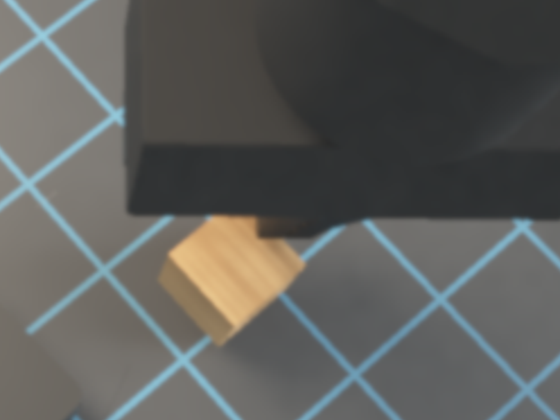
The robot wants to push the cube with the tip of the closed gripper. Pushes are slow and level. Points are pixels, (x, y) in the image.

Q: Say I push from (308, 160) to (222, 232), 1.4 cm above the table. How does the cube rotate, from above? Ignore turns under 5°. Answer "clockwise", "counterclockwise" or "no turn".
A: counterclockwise
